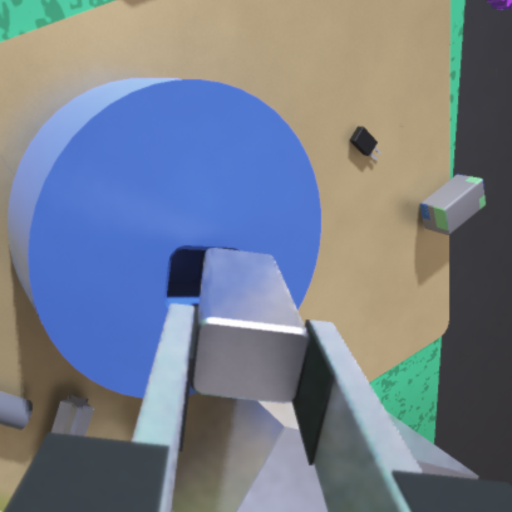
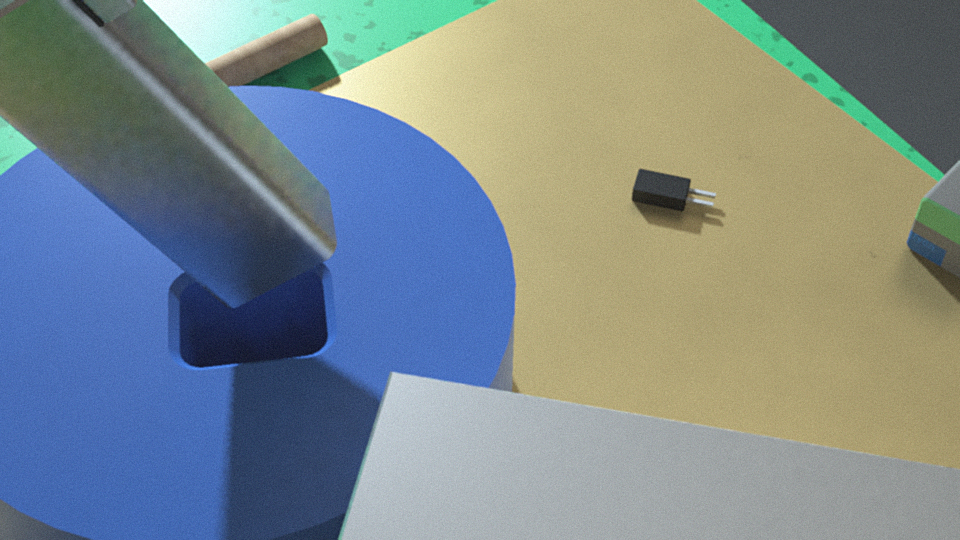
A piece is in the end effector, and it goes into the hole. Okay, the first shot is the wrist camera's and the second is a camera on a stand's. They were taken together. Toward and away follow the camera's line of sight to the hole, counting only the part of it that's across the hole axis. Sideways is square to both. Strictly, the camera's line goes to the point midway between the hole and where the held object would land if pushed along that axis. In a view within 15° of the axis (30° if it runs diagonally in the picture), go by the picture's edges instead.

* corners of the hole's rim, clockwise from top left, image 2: (177, 276), (320, 261), (329, 347), (178, 364)
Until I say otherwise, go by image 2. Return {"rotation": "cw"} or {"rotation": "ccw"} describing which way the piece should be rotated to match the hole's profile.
{"rotation": "cw"}
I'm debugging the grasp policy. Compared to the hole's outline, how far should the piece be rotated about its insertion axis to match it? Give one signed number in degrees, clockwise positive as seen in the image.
2°
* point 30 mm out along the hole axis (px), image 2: (232, 211)
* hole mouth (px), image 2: (251, 311)
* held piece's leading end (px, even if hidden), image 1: (237, 276)
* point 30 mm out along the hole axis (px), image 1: (242, 306)
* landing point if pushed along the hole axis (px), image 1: (222, 267)
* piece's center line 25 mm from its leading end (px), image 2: (203, 178)
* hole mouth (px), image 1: (204, 280)
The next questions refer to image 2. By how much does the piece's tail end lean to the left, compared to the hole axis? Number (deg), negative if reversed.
+28
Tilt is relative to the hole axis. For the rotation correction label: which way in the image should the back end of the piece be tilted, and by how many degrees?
Right, 28°
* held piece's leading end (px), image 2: (278, 249)
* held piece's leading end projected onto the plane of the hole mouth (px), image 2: (285, 287)
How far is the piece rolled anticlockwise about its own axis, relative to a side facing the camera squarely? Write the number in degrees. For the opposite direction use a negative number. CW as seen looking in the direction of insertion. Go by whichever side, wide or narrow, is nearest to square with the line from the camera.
-28
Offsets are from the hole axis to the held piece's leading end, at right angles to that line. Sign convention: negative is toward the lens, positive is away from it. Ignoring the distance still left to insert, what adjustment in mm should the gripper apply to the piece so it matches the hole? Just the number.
-4.8
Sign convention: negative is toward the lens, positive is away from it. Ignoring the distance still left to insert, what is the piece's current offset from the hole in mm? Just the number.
4.8
